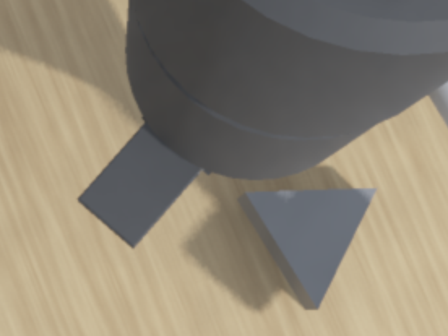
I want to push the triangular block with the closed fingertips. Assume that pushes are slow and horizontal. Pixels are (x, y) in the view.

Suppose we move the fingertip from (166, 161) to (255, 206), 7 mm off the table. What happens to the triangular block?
It slides along with almost no turn.
